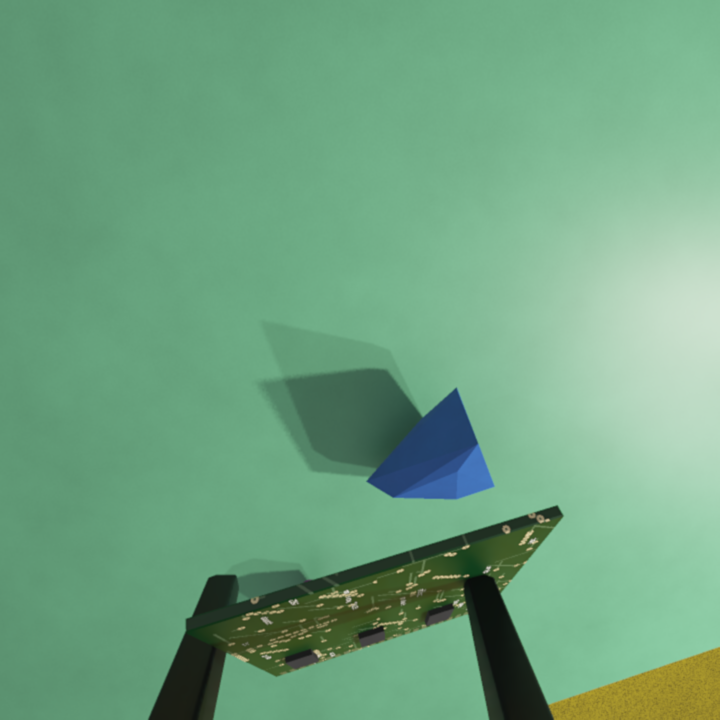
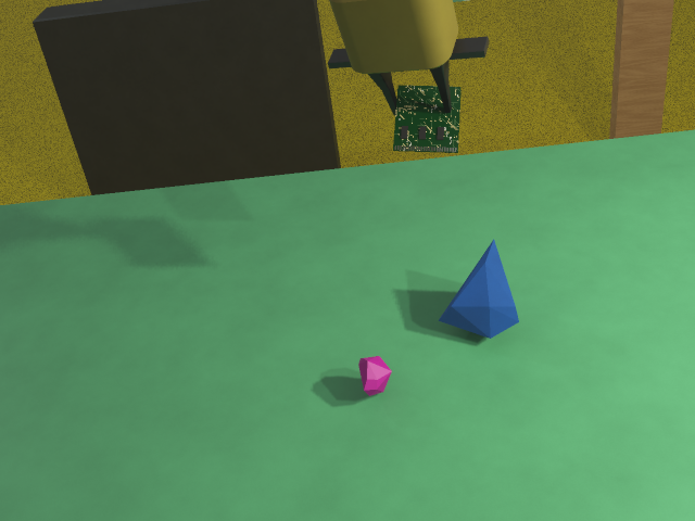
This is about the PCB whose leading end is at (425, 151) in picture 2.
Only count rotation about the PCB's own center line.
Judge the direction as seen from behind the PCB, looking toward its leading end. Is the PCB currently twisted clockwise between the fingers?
No
